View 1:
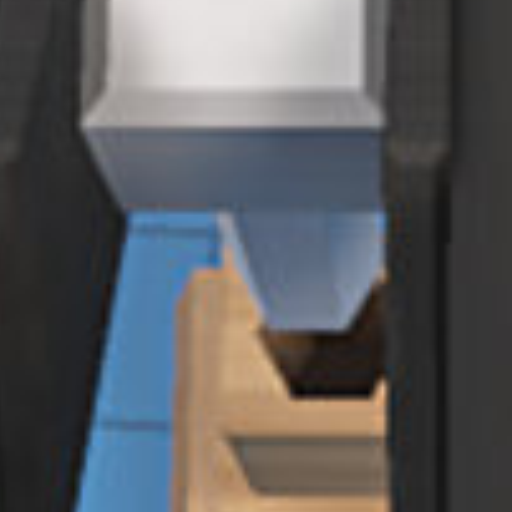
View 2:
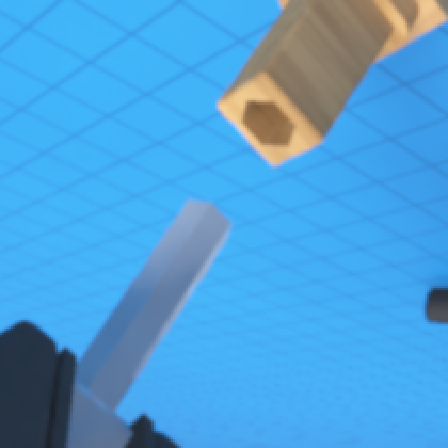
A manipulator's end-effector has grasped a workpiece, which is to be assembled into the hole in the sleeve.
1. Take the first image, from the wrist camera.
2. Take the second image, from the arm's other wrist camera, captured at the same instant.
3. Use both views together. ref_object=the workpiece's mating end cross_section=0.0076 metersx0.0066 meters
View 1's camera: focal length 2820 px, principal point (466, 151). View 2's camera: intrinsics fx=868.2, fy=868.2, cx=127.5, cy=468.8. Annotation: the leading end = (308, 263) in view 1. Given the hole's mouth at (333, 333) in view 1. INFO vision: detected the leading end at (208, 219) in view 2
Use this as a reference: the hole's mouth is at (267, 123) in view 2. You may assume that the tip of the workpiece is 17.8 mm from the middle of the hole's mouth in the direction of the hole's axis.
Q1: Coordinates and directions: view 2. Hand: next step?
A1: It's lined up and straight, so guide it straight in.

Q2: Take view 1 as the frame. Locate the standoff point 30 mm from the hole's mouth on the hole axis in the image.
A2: (302, 200)

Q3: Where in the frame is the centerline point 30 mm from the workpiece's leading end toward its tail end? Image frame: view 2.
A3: (90, 396)

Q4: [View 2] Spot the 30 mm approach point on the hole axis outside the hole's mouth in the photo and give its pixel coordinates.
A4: (159, 286)

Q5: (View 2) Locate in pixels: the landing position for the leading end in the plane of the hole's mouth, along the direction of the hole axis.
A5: (270, 125)

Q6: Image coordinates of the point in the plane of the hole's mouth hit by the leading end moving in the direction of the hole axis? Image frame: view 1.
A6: (325, 336)

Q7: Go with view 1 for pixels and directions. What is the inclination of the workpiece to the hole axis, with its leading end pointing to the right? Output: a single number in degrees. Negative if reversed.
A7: 0
